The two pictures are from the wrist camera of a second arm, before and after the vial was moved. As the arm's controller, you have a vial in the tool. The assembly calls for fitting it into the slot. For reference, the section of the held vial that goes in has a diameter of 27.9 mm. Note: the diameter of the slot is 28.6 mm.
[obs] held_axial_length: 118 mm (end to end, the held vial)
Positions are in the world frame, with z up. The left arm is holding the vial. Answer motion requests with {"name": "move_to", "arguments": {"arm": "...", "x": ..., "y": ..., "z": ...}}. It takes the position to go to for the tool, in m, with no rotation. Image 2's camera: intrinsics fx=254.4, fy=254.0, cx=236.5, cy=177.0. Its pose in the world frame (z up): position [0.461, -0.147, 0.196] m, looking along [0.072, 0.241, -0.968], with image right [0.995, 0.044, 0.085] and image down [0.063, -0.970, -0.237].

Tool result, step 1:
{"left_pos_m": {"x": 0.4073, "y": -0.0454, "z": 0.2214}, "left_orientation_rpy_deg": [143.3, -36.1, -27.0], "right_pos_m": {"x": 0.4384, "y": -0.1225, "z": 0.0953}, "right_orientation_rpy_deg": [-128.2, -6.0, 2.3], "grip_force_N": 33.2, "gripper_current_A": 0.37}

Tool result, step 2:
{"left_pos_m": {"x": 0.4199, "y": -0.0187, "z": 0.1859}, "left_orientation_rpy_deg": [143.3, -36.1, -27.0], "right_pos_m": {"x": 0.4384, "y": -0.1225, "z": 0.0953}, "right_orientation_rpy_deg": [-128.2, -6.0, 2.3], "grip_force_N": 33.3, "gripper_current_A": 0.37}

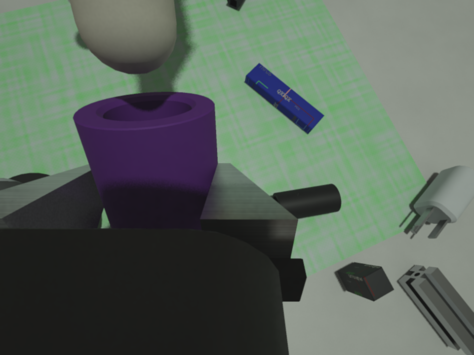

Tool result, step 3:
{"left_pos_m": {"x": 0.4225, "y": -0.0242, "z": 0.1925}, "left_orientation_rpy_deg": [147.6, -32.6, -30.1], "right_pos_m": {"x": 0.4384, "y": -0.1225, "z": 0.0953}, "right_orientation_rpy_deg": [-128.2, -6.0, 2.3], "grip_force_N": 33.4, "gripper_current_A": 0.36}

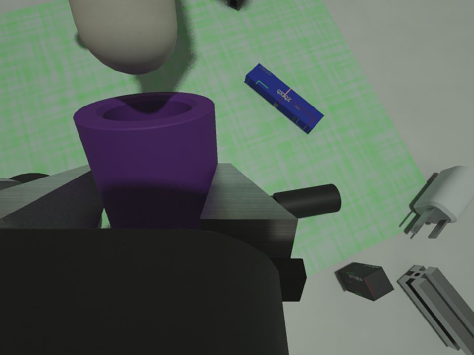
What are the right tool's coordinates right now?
{"x": 0.4384, "y": -0.1225, "z": 0.0953}
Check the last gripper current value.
0.36 A
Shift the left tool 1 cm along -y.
{"name": "move_to", "arguments": {"arm": "left", "x": 0.4225, "y": -0.0342, "z": 0.1925}}
